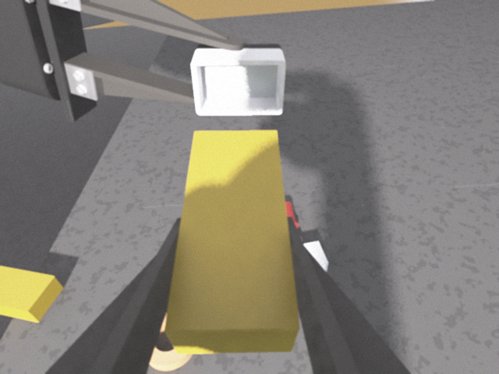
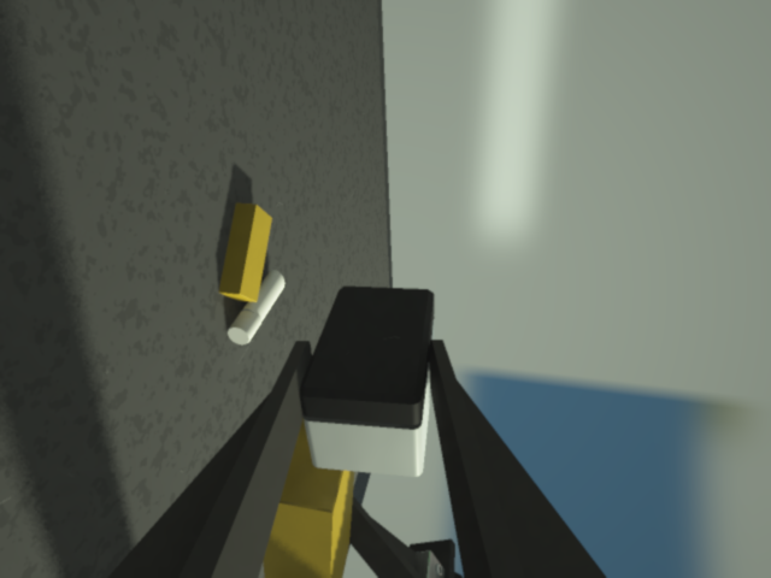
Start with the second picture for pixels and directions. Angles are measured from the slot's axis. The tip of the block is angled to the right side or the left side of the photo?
It is angled to the right side.
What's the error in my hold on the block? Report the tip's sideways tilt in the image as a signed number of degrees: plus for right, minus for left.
7°
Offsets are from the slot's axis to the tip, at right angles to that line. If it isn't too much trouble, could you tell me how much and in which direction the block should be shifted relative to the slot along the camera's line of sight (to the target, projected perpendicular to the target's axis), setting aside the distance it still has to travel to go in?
4.9 mm toward the camera
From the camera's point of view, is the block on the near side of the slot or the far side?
The far side.
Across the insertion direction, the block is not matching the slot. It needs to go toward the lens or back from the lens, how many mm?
Toward the lens, 4.9 mm.
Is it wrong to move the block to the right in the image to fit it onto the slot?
No
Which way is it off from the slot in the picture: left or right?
Left
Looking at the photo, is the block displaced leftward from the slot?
Yes
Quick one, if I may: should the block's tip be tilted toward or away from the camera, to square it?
Away
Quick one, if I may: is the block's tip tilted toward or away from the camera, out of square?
Toward
